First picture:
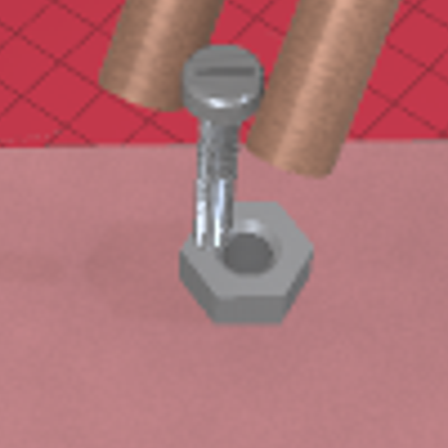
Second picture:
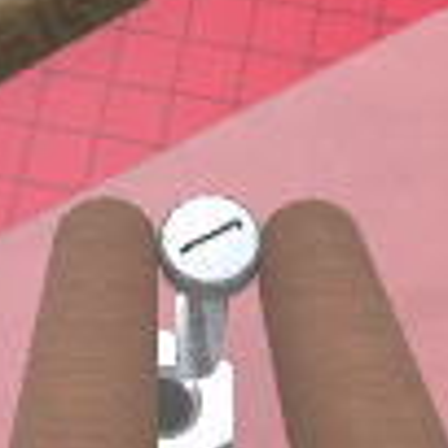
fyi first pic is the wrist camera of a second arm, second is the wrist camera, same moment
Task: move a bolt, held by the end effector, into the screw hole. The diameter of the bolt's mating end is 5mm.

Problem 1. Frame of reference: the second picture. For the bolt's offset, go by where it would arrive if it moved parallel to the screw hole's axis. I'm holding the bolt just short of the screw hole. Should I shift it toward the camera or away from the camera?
I should shift it toward the camera.
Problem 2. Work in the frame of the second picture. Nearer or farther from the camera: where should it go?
nearer
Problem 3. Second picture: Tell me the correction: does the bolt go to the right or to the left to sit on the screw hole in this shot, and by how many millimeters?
To the left, 3 millimeters
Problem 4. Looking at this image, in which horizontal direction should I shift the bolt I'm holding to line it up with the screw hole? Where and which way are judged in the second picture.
To the left.
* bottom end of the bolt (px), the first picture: [211, 236]
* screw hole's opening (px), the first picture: [247, 248]
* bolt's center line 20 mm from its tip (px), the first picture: [219, 135]
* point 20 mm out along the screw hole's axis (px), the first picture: [256, 152]
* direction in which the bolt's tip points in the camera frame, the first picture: [-0.01, 0.55, 0.84]
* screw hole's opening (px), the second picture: [162, 401]
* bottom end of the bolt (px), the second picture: [196, 360]
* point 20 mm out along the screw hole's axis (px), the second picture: [164, 329]
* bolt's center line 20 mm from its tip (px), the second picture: [205, 287]
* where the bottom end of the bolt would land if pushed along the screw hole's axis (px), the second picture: [195, 374]
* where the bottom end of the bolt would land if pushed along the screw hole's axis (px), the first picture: [210, 255]
